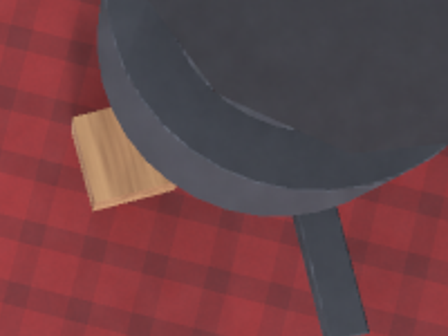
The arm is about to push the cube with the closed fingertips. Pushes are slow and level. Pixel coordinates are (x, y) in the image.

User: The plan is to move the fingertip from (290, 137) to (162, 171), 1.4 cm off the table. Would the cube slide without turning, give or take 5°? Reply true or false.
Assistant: false
